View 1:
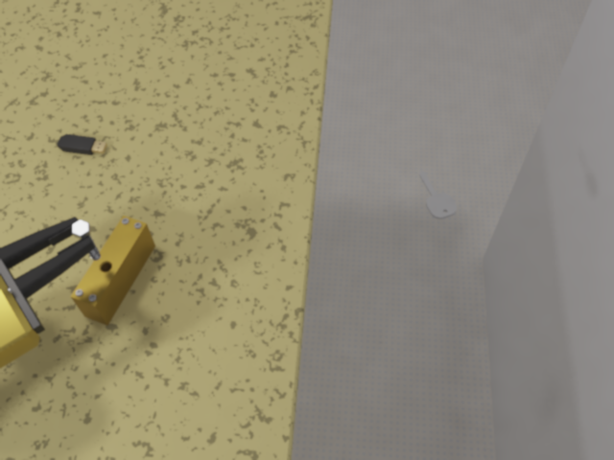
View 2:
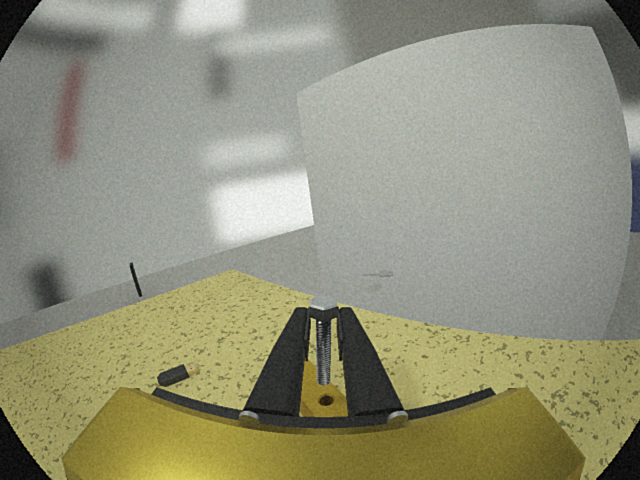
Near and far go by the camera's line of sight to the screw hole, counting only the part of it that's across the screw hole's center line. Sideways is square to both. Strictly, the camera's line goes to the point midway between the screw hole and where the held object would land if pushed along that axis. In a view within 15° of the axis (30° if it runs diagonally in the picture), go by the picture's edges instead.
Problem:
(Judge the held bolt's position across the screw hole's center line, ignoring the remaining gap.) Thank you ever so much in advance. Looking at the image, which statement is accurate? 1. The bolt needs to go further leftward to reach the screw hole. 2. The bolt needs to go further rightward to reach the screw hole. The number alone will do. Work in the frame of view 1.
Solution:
2

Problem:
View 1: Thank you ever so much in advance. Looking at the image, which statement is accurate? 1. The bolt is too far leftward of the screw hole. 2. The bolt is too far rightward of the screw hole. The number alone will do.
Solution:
1

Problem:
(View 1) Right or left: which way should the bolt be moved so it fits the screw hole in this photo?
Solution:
right

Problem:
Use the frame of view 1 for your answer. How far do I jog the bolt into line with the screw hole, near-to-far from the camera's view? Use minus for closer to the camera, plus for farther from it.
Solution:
+1.4 mm

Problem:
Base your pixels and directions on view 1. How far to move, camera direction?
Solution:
1.4 mm away from the camera.

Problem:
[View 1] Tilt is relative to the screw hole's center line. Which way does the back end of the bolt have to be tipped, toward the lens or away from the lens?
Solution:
Away from the lens
